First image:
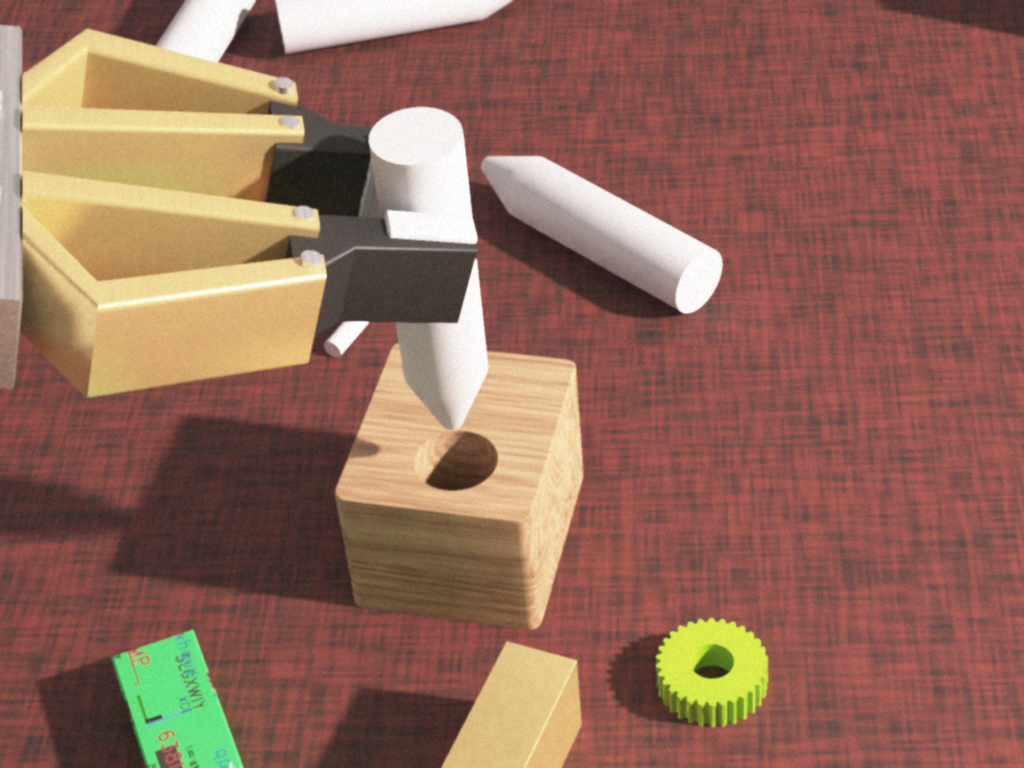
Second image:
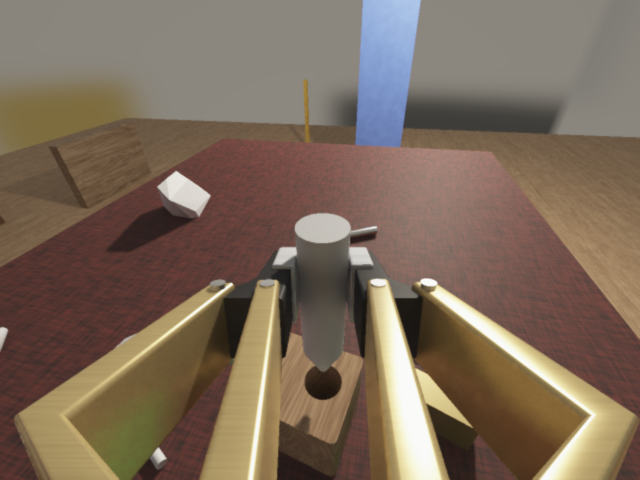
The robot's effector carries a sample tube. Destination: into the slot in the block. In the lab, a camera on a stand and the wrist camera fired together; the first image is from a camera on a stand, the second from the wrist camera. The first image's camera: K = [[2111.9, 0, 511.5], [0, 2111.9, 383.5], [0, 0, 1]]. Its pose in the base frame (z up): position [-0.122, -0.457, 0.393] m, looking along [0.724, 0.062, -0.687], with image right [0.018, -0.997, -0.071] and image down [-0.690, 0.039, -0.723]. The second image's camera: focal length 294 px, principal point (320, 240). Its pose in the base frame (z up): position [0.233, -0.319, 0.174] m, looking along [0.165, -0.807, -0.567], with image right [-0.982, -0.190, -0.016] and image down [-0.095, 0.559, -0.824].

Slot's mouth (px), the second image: (323, 381)
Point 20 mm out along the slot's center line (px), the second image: (322, 360)
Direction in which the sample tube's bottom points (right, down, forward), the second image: [0.01, 0.82, 0.57]
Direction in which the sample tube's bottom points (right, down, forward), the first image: [0.07, 0.72, 0.69]
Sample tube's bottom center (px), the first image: (452, 422)
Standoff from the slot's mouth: 13.6 mm
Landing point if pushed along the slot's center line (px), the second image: (323, 380)

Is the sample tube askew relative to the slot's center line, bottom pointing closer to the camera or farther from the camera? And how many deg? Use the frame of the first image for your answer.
0°

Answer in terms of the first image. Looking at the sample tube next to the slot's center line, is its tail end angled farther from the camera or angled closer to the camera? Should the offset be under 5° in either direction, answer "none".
none
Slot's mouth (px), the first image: (456, 460)
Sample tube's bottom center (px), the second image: (323, 367)
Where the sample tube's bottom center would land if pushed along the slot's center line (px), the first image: (456, 461)
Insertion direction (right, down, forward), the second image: [0.02, 0.82, 0.57]
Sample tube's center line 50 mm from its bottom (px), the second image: (323, 301)
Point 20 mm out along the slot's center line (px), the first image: (448, 403)
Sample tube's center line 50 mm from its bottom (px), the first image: (432, 270)

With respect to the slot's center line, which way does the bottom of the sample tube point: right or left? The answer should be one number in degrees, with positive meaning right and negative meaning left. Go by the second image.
0
